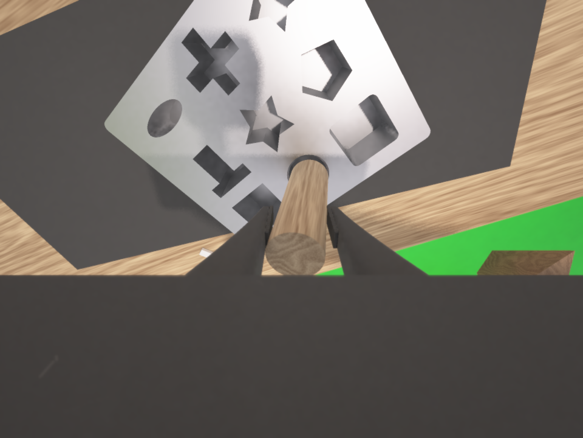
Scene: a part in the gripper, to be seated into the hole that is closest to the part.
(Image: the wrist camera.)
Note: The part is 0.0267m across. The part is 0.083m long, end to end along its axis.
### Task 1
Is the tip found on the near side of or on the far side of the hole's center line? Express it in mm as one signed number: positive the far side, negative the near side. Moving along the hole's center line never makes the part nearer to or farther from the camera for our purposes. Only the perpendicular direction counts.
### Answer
+1
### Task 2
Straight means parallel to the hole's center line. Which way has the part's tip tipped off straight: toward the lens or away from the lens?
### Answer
Away from the lens, by 2°.
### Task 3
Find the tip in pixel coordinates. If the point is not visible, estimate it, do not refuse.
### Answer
(309, 177)
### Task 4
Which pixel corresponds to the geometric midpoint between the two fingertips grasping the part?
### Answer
(299, 212)
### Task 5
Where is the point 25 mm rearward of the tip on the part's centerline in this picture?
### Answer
(306, 194)
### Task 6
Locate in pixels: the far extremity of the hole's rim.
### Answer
(310, 192)
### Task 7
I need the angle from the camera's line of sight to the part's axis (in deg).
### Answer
25°
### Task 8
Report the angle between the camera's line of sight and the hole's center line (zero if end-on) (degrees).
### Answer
25°
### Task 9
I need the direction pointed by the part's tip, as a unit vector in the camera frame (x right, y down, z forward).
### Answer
[0.14, -0.56, 0.82]
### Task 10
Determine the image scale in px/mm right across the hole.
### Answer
1.4
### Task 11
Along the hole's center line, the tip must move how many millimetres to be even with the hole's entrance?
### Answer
3 mm
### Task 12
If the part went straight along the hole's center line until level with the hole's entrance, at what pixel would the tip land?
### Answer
(309, 175)
